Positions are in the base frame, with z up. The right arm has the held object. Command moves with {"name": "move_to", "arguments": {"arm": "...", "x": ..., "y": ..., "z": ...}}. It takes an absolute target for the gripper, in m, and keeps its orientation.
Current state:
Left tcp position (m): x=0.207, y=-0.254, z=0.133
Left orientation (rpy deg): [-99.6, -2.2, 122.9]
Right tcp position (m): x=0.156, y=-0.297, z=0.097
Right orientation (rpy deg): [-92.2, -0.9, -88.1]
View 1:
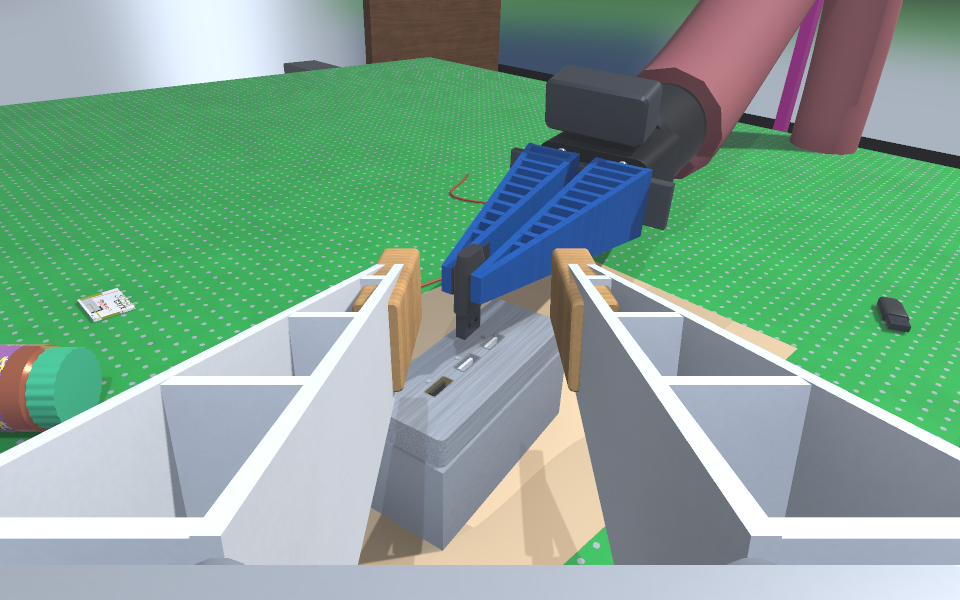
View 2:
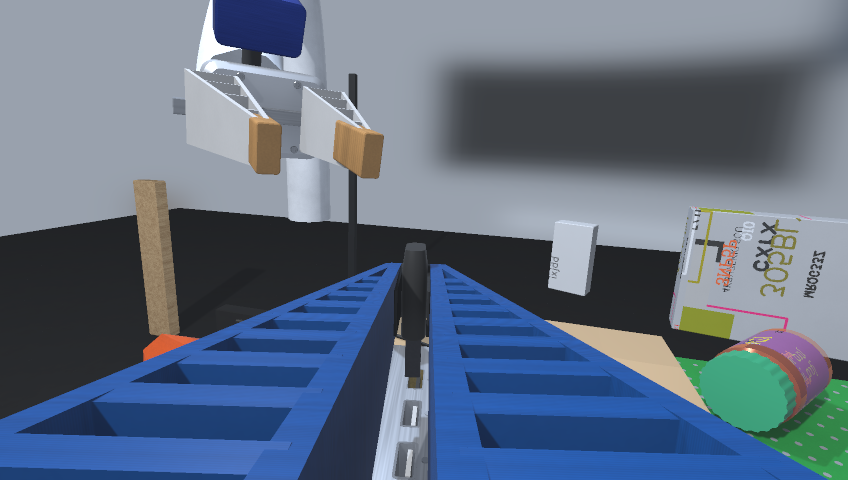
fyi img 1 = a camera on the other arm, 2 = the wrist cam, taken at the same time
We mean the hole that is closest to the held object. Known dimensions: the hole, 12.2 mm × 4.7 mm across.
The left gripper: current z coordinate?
0.133 m
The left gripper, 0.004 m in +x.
{"name": "move_to", "arguments": {"arm": "left", "x": 0.211, "y": -0.254, "z": 0.133}}
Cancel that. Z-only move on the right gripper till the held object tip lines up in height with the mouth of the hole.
{"name": "move_to", "arguments": {"arm": "right", "x": 0.156, "y": -0.297, "z": 0.081}}
